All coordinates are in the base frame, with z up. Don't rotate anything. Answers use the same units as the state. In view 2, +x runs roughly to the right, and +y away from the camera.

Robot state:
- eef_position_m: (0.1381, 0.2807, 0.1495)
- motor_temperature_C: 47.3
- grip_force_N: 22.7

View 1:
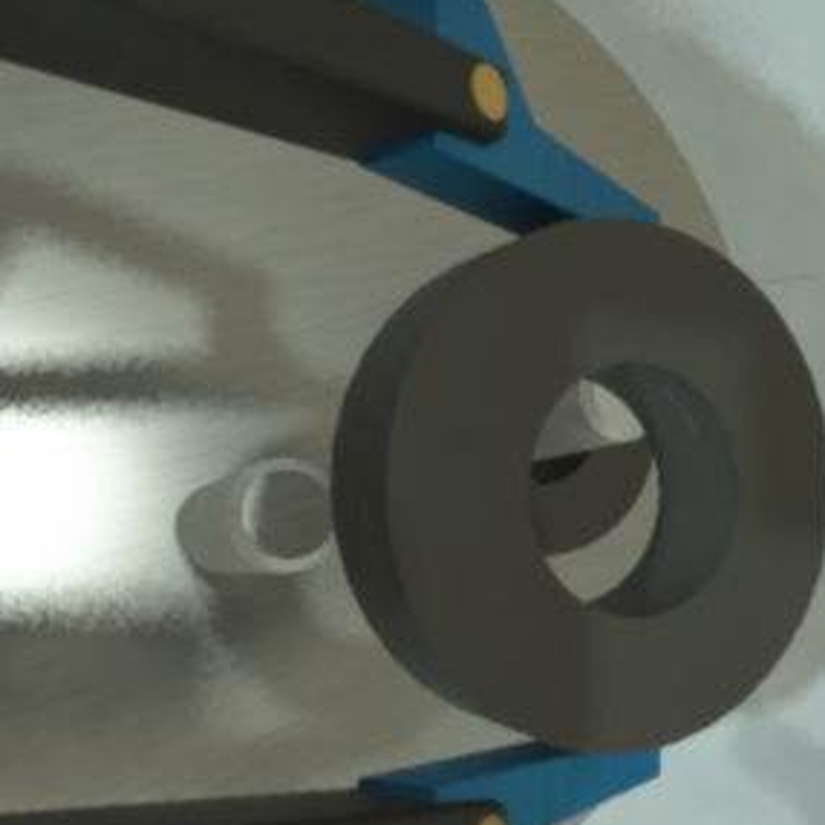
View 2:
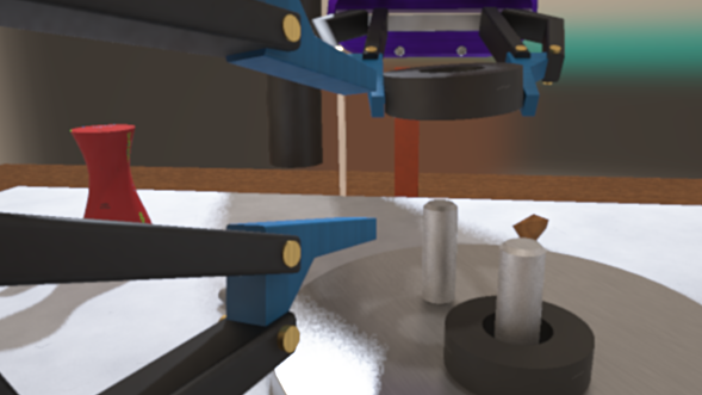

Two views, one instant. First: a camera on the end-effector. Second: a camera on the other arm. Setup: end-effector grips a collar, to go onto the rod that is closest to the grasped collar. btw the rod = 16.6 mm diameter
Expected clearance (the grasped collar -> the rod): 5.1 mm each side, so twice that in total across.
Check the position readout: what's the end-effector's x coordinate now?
0.1381 m
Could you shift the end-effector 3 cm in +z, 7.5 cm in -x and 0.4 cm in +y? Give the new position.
(0.0631, 0.2847, 0.1795)
